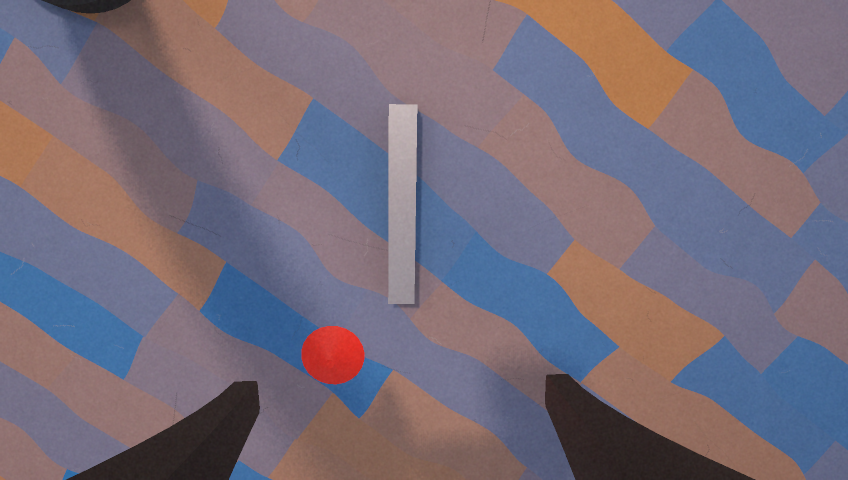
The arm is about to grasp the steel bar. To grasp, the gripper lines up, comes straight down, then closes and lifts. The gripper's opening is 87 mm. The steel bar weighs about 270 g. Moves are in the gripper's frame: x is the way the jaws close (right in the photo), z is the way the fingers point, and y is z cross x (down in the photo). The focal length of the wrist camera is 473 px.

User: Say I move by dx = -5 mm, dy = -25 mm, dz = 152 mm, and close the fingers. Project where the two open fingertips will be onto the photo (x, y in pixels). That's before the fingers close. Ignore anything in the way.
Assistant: [327, 225] and [471, 222]

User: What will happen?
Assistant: The fingers miss it, and close on air.
